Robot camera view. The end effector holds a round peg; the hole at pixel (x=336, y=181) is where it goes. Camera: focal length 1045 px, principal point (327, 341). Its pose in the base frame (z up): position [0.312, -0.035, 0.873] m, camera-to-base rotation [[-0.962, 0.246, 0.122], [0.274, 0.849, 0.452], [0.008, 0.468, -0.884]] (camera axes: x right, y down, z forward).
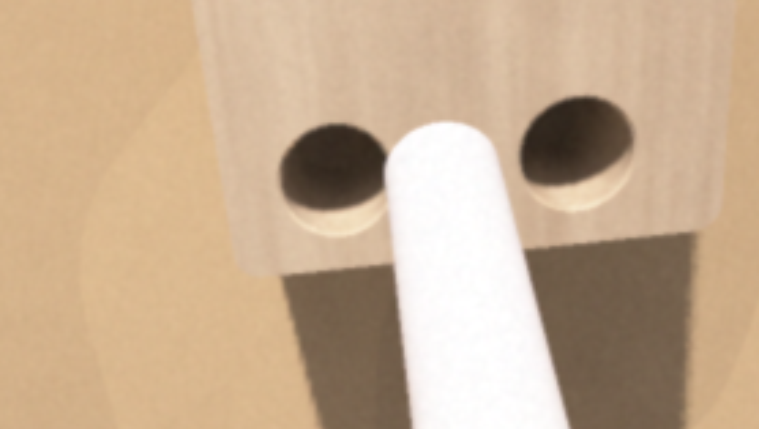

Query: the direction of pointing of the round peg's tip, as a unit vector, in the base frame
[-0.06, -0.24, -0.97]
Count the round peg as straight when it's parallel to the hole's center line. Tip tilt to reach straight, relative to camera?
14.3° away from the camera.
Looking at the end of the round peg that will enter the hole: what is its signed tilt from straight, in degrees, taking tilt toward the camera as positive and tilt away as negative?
14.3°
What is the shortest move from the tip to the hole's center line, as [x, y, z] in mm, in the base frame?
[14.3, 1.4, 0.0]
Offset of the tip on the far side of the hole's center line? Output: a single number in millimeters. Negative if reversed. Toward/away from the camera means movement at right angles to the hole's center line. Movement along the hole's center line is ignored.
-2.6
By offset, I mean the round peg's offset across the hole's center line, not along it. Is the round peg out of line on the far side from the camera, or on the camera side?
On the camera side, 2.6 mm.
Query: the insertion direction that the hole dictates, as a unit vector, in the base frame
[0.00, 0.00, -1.00]
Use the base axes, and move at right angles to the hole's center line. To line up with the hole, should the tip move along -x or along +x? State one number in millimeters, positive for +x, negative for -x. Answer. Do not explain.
14.3
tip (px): (441, 173)
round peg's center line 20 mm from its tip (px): (459, 270)
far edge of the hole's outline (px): (346, 232)
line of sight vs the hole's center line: 19.2°
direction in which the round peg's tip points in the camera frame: [-0.02, -0.67, 0.74]
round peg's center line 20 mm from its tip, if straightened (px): (460, 232)
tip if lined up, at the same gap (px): (337, 212)
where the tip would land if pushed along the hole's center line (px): (432, 144)
